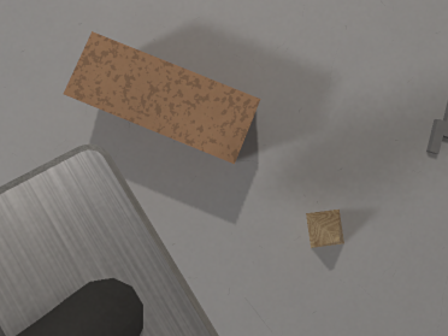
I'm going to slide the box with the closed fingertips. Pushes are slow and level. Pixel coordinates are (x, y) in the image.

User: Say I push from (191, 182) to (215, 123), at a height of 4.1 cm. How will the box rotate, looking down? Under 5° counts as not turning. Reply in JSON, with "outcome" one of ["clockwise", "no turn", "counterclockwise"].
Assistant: {"outcome": "counterclockwise"}
